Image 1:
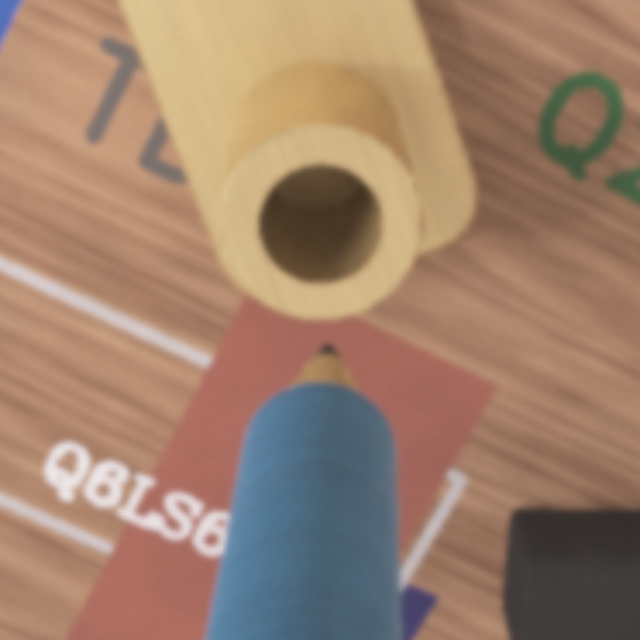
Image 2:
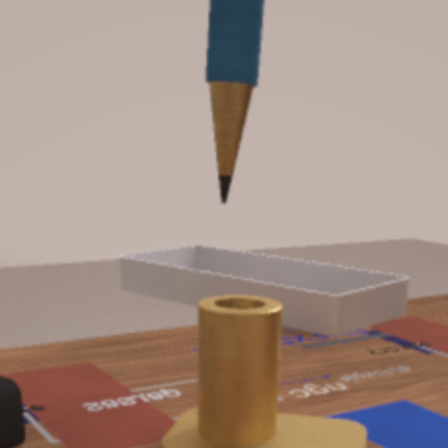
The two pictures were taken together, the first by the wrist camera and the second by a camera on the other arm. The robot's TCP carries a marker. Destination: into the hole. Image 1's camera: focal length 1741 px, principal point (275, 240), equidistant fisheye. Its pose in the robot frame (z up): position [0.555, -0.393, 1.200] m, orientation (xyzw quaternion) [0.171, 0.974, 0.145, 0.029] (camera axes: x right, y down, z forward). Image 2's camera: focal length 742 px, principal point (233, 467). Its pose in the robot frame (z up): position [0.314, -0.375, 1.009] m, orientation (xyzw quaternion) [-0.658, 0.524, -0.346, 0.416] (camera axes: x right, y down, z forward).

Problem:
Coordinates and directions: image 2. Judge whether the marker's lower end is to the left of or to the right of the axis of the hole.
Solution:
Left

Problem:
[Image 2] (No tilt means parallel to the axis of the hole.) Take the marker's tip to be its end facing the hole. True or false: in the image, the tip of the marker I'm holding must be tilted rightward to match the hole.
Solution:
True

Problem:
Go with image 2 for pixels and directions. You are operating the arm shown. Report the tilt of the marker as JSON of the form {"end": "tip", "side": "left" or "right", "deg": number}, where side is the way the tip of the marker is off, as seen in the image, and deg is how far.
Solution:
{"end": "tip", "side": "left", "deg": 3}

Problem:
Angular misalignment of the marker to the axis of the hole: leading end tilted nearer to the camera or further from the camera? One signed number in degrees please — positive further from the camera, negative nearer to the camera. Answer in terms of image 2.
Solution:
-1

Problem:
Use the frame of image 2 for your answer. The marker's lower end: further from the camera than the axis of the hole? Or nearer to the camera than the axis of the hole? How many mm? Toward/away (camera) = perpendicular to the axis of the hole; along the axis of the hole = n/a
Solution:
4 mm further
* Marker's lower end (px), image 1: (328, 349)
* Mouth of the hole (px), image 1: (320, 224)
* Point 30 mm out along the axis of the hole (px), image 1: (325, 289)
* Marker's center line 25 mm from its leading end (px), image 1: (322, 417)
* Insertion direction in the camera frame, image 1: [0.01, -0.29, 0.96]
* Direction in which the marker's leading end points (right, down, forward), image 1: [0.05, -0.26, 0.96]
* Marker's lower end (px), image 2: (223, 203)
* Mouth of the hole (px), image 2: (239, 303)
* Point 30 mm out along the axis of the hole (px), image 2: (241, 215)
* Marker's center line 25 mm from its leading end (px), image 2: (228, 123)
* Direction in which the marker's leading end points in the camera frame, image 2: [-0.07, 0.92, 0.39]
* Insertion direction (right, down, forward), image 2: [-0.02, 0.91, 0.41]
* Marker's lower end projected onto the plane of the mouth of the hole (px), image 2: (222, 301)
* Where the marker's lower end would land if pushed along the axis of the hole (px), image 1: (323, 271)
